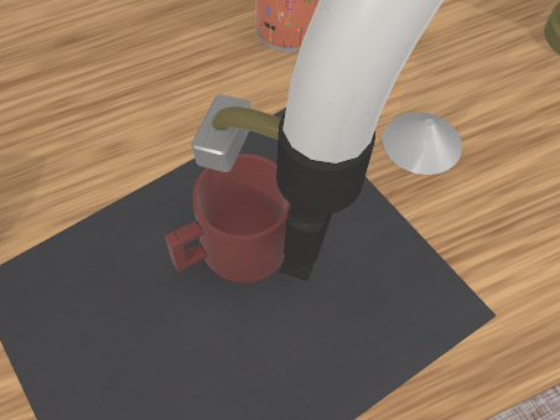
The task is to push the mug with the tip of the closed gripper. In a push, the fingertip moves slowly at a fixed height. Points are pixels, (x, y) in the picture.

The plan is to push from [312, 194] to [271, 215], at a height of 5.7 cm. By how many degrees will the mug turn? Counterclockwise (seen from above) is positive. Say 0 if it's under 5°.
-19
